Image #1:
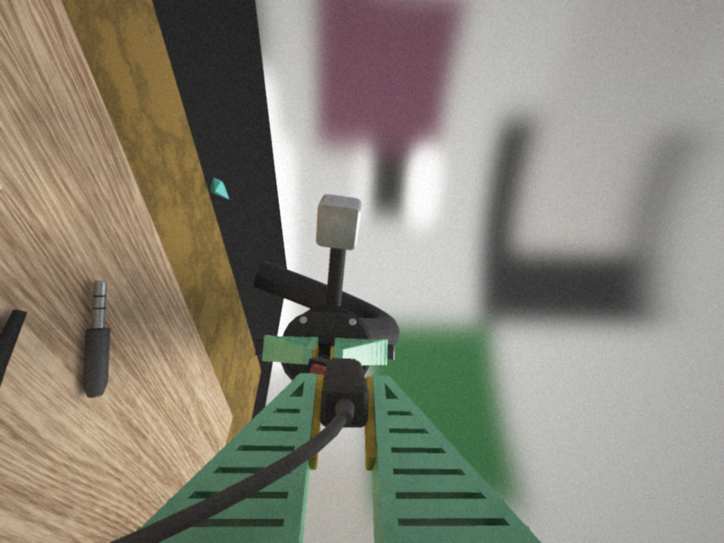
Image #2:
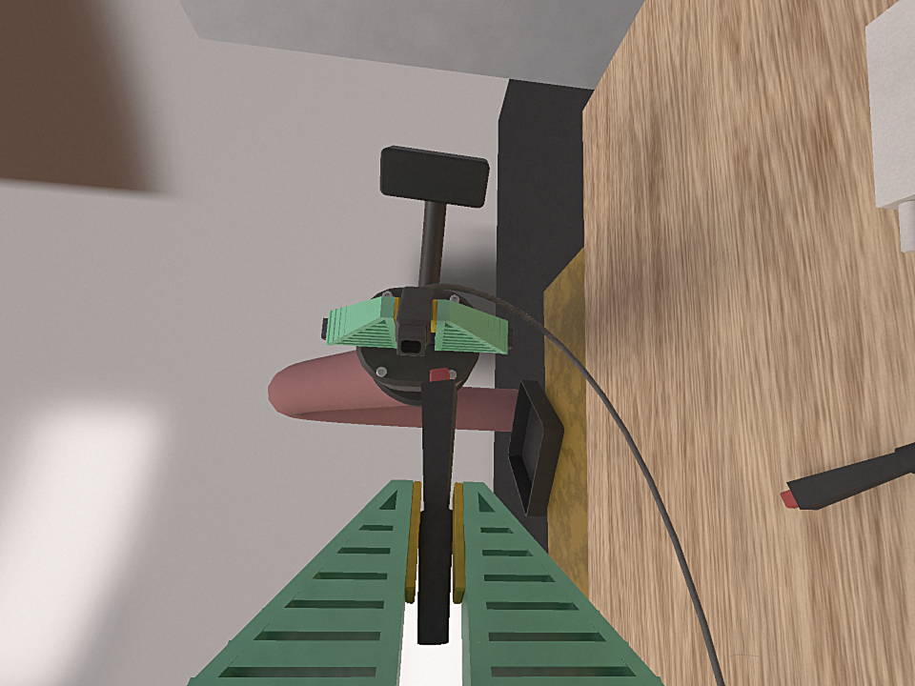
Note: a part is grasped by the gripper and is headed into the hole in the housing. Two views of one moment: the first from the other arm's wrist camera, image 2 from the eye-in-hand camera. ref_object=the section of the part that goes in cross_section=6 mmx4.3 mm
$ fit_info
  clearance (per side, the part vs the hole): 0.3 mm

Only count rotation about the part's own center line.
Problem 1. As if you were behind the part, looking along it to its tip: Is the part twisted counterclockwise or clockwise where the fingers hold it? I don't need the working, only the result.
Counterclockwise
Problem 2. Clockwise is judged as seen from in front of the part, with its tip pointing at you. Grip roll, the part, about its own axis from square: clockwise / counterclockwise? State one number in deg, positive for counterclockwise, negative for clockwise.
-13
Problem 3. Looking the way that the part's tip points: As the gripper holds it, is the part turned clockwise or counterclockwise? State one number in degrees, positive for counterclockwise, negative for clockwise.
13
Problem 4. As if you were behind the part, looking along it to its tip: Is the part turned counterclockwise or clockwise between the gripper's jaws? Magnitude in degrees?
13 degrees counterclockwise
